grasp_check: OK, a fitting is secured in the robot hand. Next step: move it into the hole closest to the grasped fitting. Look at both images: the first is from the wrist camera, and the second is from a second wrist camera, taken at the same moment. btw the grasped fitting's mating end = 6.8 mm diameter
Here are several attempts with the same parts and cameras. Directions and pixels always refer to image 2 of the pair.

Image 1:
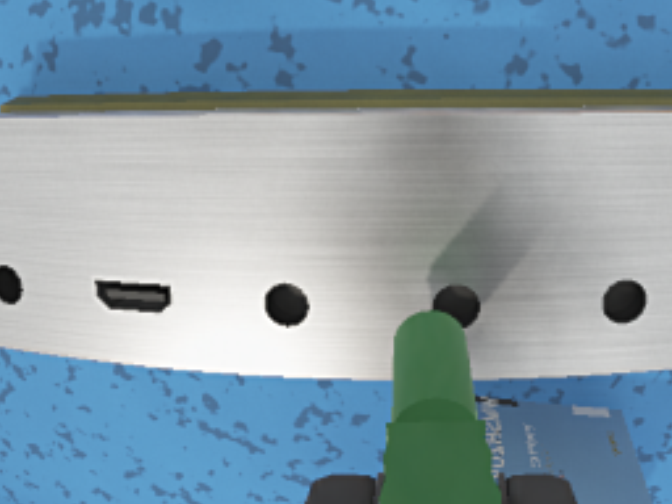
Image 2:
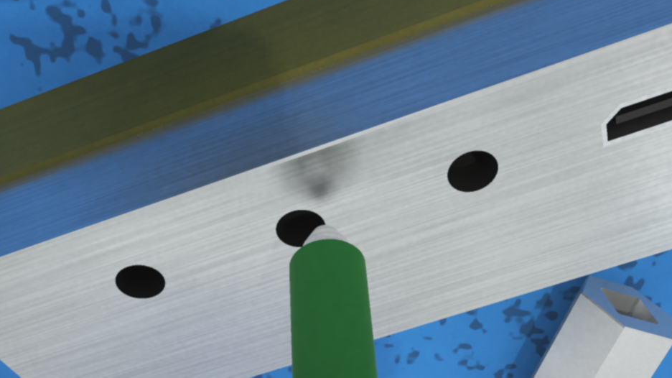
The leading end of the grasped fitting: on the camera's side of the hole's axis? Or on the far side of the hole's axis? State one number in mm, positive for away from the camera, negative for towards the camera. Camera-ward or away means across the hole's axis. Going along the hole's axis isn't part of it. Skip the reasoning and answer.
-3.0

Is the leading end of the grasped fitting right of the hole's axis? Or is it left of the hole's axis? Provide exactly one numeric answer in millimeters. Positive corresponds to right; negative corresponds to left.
+3.5

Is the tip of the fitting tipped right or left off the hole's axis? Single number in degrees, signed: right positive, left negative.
+2

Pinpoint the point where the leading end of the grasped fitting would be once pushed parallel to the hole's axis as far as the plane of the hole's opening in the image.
[322, 211]

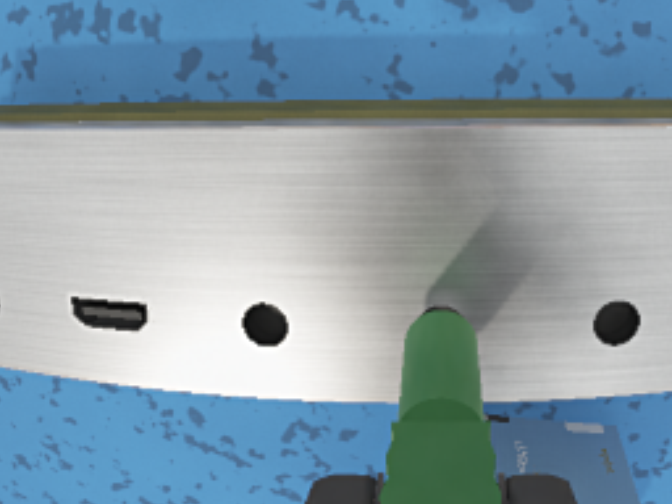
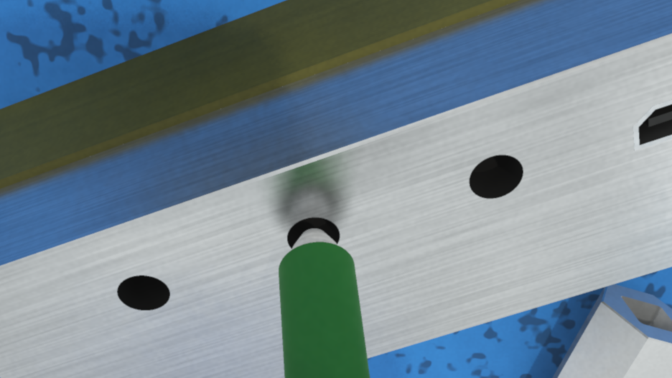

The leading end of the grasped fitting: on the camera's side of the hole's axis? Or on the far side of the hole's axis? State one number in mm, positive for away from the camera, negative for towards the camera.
0.0

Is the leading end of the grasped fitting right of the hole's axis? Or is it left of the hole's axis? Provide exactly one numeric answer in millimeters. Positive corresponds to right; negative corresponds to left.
0.0

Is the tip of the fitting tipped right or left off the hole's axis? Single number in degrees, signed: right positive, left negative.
0

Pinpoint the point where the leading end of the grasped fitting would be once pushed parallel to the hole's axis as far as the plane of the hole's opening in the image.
[313, 237]

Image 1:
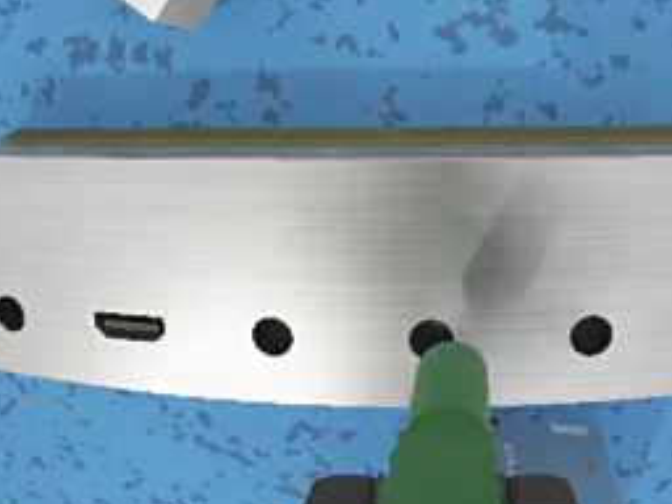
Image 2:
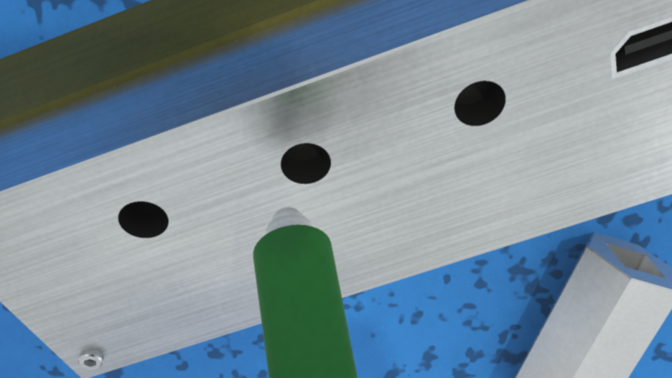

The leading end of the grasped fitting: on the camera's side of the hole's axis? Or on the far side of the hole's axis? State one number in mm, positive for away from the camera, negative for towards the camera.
+1.1

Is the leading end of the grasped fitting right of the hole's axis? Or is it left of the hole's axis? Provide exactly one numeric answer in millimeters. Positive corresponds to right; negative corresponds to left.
-3.3

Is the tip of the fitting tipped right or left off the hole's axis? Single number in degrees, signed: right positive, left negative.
-4

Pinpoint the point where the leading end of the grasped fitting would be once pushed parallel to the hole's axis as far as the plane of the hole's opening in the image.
[284, 171]
